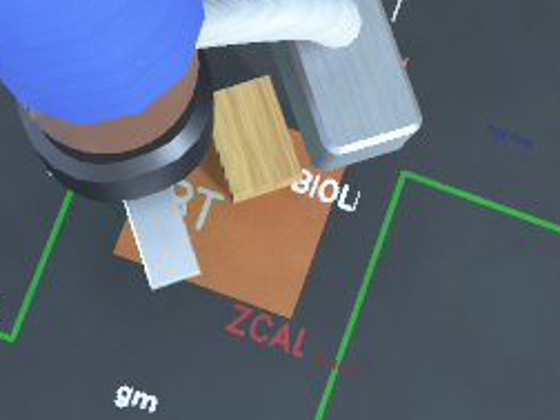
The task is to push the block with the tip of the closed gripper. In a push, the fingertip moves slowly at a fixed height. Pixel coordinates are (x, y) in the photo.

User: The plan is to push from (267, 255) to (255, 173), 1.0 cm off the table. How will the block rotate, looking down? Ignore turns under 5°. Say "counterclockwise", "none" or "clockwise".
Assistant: none
